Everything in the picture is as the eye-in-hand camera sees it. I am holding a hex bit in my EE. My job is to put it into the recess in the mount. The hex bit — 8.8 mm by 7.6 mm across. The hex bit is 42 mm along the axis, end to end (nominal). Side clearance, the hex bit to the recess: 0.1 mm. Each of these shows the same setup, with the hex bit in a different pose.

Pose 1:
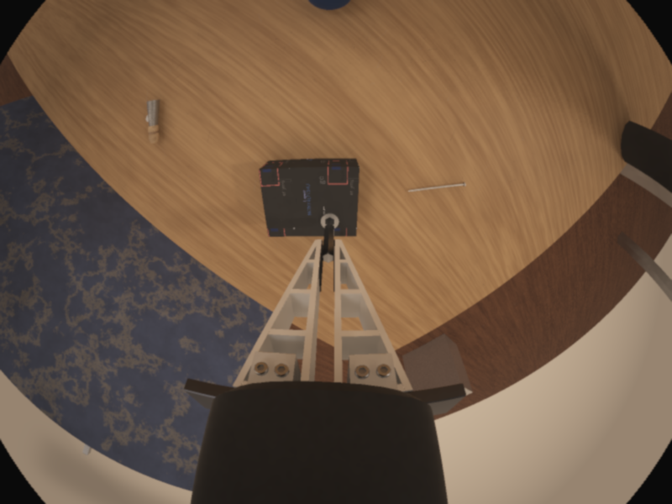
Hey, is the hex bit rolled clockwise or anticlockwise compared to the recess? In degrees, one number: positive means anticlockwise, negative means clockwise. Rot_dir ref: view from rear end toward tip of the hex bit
0
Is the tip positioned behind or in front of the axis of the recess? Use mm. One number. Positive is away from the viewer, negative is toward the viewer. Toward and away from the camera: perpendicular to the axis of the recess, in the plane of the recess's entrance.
0.0
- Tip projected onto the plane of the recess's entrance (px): [329, 221]

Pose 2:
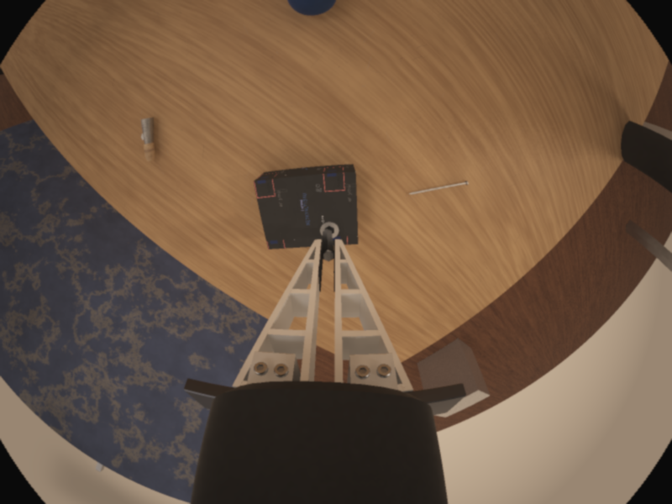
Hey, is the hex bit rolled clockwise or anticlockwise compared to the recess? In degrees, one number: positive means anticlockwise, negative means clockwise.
0
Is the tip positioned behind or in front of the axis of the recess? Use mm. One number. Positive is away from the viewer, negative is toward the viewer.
1.9
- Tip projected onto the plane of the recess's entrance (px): [327, 232]

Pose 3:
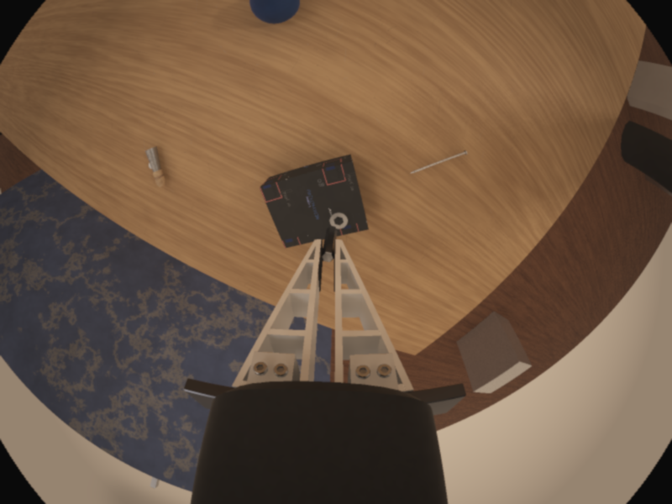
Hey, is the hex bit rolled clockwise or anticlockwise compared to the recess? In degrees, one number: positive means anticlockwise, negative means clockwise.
3
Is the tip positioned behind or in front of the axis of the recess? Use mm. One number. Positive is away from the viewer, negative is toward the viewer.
1.6
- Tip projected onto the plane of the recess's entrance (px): [332, 222]

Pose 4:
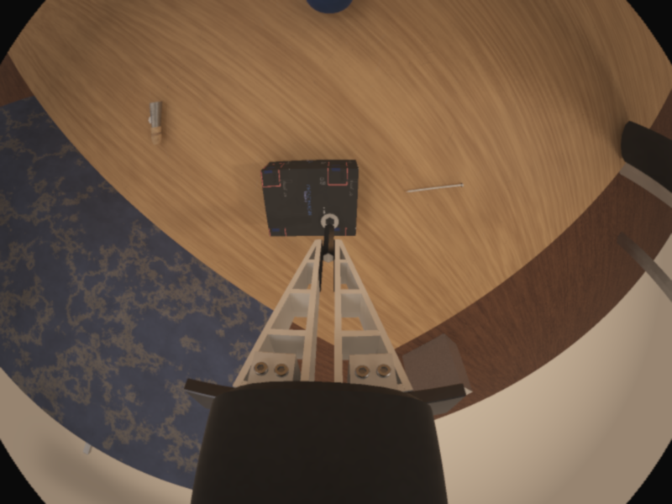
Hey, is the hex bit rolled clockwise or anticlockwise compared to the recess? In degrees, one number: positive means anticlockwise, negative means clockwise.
-2
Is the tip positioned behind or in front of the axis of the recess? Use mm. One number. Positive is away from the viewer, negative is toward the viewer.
-2.2
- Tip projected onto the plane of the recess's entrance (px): [329, 219]

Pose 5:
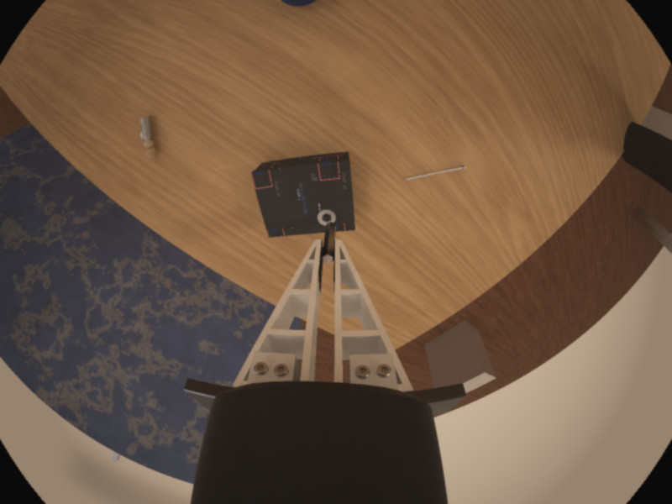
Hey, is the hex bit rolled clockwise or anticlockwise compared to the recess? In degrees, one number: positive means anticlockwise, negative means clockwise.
-2
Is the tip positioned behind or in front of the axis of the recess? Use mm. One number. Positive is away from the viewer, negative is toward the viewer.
0.6
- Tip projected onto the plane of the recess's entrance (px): [331, 219]

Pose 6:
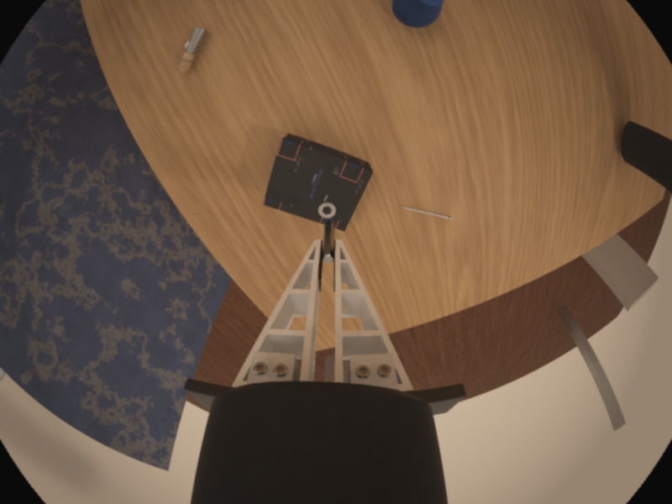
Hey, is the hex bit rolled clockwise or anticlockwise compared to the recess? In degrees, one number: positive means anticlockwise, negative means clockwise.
2
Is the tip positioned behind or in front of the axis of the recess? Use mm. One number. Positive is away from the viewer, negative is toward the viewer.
0.5
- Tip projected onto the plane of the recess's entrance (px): [329, 211]

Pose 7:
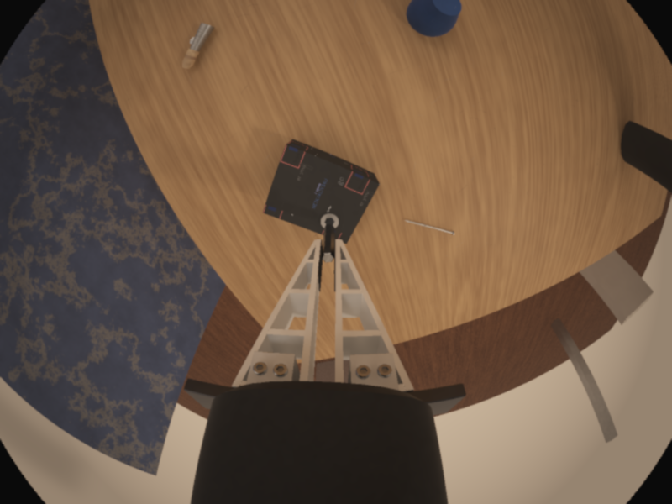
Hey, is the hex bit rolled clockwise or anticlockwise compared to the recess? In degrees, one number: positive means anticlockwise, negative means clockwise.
0
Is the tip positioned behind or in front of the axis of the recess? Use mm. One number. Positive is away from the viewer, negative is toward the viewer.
0.0
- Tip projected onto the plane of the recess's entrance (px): [329, 221]

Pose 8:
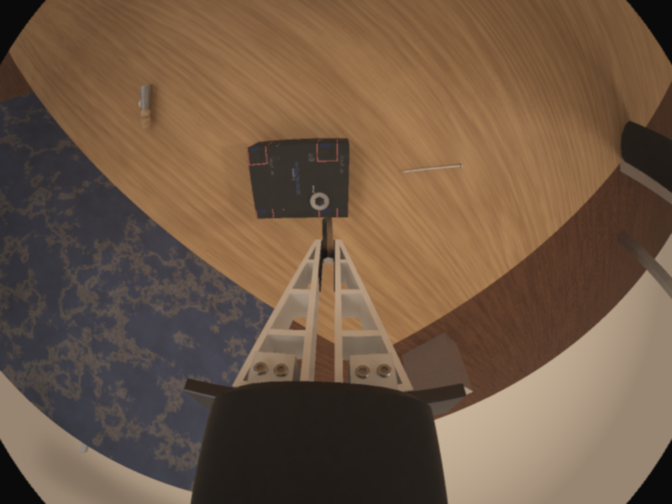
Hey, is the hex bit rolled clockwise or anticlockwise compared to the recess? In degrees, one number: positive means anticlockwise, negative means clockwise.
8
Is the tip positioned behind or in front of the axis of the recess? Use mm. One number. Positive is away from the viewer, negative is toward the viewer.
10.4
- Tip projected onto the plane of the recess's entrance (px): [327, 213]
